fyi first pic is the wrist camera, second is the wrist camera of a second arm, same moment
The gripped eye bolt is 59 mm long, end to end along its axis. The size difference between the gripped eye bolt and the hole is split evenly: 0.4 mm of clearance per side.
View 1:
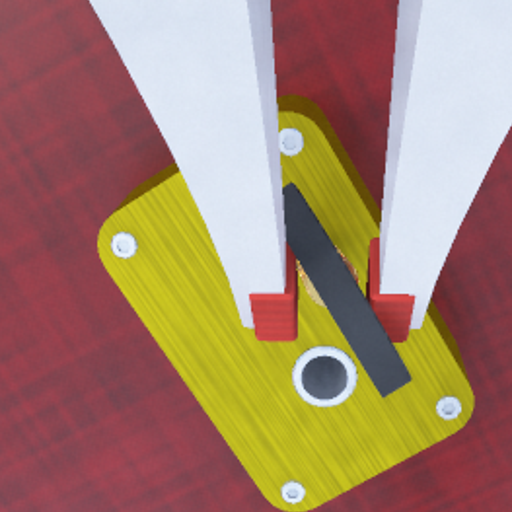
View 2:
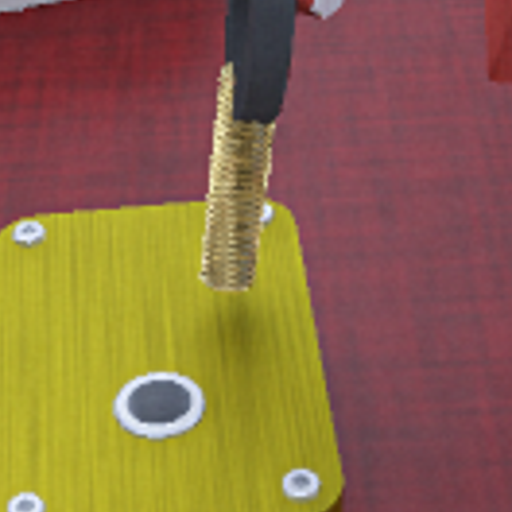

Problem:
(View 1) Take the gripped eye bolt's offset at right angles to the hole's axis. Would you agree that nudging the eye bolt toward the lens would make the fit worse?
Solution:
Yes

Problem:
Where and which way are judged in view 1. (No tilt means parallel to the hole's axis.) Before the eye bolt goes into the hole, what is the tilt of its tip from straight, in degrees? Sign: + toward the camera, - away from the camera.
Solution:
-8.9°

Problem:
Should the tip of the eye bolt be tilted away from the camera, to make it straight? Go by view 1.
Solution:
No

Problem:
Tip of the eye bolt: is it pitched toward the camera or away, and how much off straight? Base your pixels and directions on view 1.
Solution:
Away, 8.9°

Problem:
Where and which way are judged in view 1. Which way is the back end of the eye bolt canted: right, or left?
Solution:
It's canted right.

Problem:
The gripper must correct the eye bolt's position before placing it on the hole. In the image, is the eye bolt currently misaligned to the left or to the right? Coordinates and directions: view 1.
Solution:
To the left

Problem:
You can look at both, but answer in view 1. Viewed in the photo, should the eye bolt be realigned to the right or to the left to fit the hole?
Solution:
Right

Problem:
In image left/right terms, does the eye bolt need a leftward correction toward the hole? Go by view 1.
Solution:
No
